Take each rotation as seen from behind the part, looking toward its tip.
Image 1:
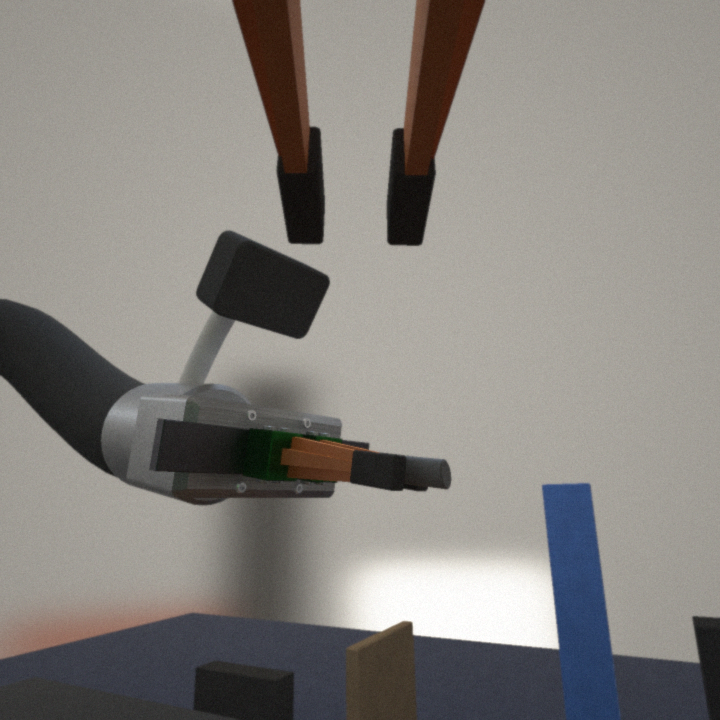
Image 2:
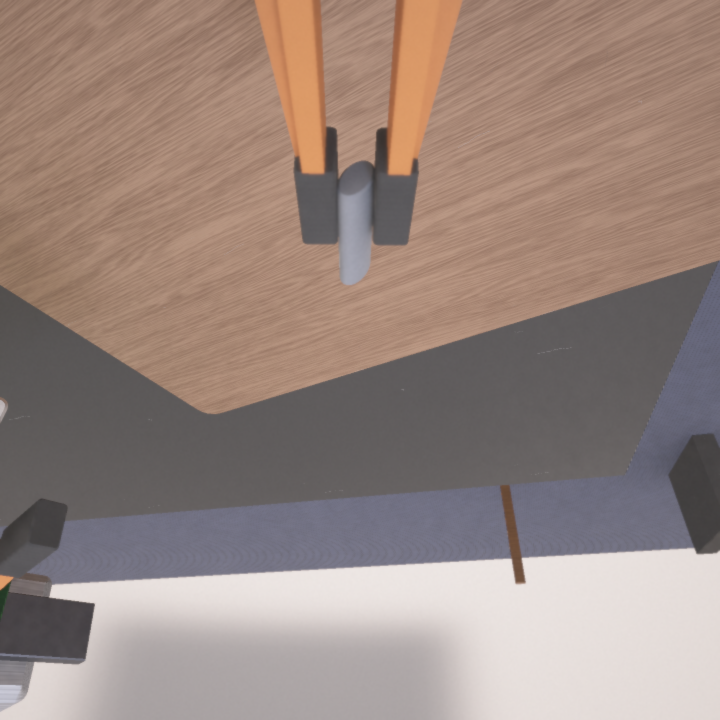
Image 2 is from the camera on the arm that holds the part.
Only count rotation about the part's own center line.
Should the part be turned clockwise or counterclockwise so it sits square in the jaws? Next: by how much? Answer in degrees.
Counterclockwise, 25°
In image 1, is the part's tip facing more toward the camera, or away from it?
Toward
